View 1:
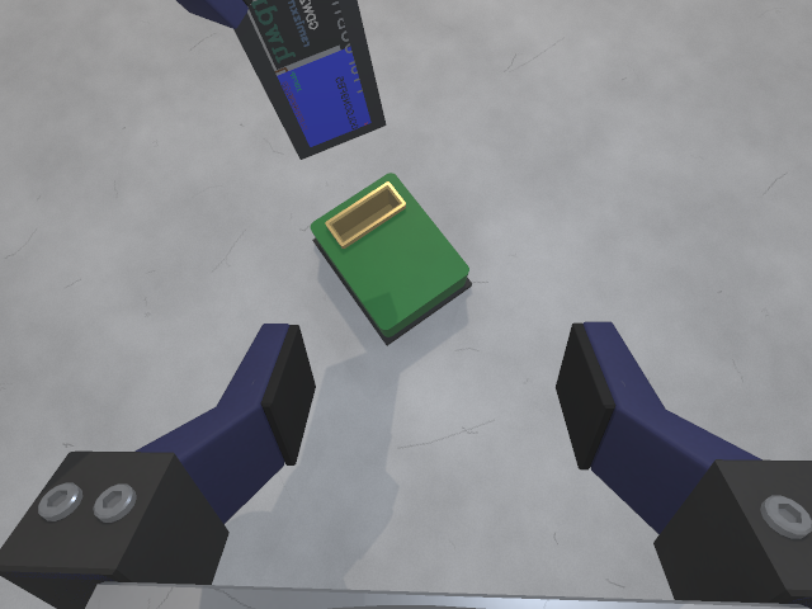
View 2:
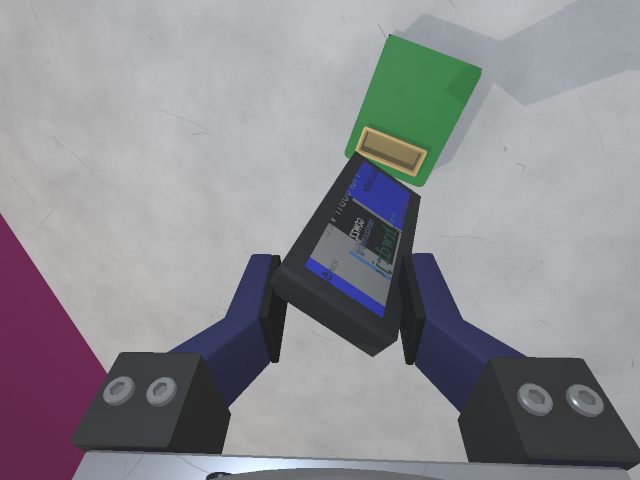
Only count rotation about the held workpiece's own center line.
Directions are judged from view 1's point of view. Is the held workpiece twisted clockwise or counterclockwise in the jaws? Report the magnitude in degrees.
clockwise, 32 deg
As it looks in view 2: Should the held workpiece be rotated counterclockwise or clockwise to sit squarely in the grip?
counterclockwise
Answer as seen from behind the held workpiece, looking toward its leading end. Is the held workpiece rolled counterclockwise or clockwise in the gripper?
clockwise
